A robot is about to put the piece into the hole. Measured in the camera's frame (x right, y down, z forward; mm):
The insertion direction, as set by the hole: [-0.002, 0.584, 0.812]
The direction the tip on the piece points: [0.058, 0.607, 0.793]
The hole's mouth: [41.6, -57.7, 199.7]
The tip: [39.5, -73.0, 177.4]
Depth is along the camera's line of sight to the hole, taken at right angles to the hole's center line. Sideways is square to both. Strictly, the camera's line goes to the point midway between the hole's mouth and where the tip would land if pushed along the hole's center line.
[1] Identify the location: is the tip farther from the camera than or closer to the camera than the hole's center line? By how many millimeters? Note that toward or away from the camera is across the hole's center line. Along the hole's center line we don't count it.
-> 1 mm closer
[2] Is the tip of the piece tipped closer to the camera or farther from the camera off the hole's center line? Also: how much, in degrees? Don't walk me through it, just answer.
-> 1 degree closer
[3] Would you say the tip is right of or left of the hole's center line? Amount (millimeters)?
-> 2 mm left
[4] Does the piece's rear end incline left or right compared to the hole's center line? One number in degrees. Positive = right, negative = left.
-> -4
